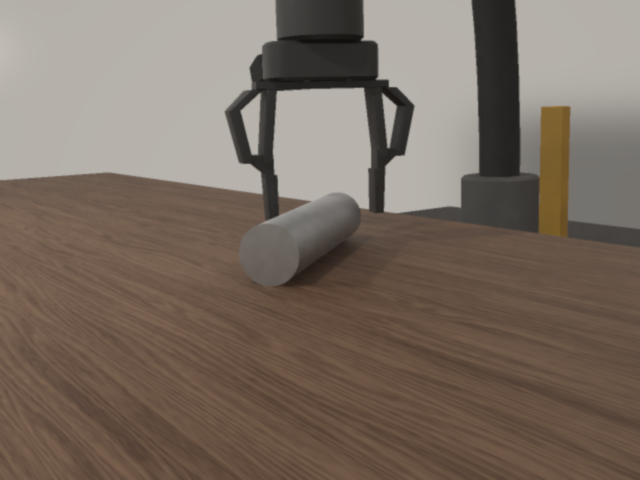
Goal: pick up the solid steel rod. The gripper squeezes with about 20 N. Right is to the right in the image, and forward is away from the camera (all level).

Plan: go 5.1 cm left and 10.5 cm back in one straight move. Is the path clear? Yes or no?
No
